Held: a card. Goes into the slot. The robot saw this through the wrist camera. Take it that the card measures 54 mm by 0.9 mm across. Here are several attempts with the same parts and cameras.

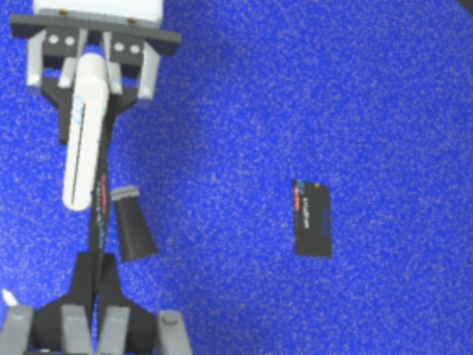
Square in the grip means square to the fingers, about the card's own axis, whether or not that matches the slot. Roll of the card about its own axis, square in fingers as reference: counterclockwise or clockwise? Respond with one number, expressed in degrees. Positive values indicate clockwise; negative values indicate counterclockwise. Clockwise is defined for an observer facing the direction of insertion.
+4.9

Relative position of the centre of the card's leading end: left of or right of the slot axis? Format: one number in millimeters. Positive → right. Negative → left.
+8
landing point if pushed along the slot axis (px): (96, 162)

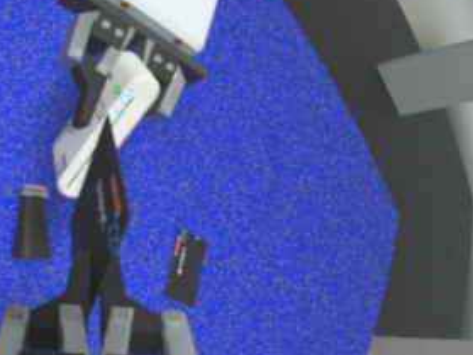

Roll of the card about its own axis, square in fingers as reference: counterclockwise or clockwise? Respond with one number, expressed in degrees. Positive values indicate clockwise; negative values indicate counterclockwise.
+15.8

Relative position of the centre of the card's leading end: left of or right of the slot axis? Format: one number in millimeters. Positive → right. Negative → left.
-7
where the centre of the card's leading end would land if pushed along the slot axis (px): (86, 160)
